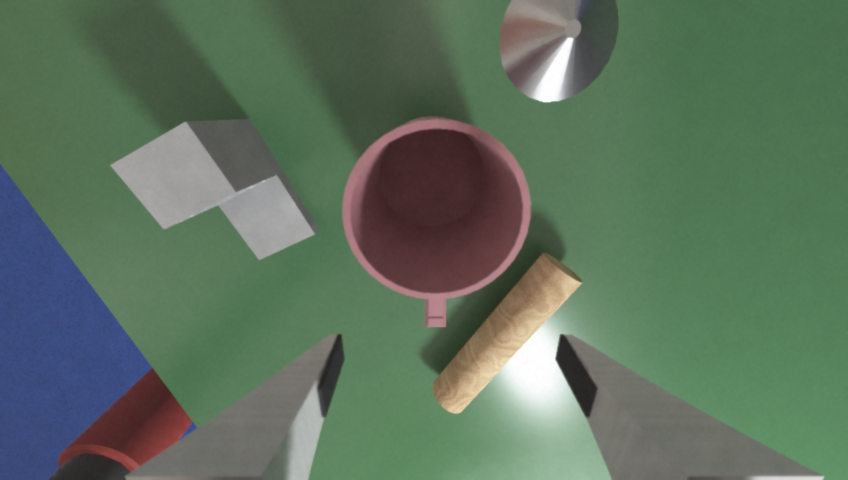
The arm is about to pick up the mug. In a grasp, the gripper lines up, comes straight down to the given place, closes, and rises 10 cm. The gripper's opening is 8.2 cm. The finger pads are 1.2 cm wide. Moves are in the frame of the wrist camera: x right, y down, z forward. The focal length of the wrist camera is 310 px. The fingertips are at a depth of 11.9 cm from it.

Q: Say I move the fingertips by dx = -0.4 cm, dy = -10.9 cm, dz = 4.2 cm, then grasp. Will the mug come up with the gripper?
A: No.

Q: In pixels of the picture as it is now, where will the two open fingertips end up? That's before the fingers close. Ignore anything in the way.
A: (357, 108) and (514, 108)

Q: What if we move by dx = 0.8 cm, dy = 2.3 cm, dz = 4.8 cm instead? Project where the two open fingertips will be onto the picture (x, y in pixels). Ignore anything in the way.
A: (381, 359) and (533, 359)

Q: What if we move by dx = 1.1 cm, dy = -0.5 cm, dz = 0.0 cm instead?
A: (371, 334) and (585, 334)

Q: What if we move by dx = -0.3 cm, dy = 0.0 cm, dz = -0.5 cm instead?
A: (331, 350) and (554, 350)
